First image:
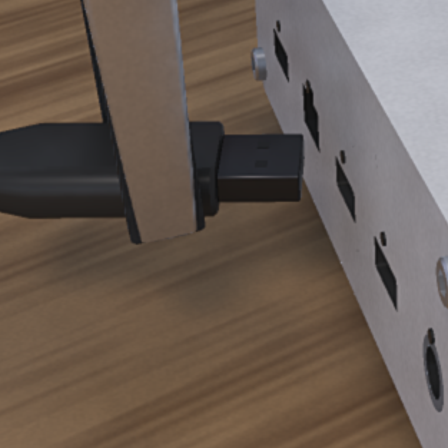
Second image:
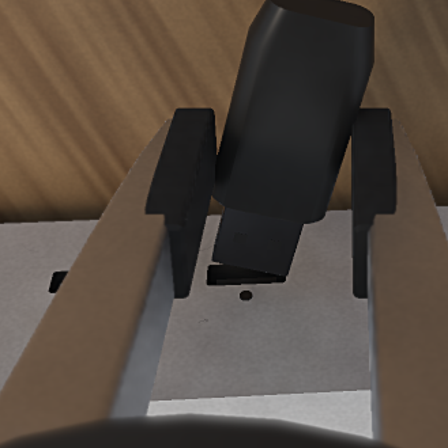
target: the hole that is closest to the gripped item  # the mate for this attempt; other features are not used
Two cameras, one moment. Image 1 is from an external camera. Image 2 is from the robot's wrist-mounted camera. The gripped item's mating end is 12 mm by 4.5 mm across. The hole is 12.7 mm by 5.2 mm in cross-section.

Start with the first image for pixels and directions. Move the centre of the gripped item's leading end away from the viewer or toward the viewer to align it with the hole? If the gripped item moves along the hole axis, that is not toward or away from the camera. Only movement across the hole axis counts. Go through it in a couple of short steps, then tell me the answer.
The first image: tip at (302, 167), hole at (345, 189)
The second image: tip at (250, 260), hole at (246, 273)
Let g be the gap along the axis, d the offset away from the first image's camera, and s the offset downward in the first image
s ≈ -4.0 mm
In the first image it looks 5.8 mm out along the axis: 0.98 g + 0.18 d = 5.8
In the second image it looks 0.7 mm across the axis (right is positive): 0.9 d - 0.44 s = 0.7
Solving: g = 6.1 mm, d = -1.2 mm
Final answer: Away

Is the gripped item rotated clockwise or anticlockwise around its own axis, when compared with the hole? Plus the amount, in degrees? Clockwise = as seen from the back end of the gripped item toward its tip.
4° clockwise

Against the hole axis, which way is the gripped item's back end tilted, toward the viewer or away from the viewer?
Away
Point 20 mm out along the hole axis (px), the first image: (210, 208)
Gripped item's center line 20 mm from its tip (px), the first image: (165, 168)
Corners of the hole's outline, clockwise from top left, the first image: (335, 154), (354, 193), (355, 225), (336, 184)
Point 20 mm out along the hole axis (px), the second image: (240, 172)
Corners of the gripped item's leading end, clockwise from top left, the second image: (214, 243), (288, 259), (287, 278), (210, 262)
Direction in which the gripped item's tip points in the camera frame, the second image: [-0.26, 0.84, 0.47]
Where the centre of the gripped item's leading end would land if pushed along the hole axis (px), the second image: (252, 290)
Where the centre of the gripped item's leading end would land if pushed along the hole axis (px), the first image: (343, 161)
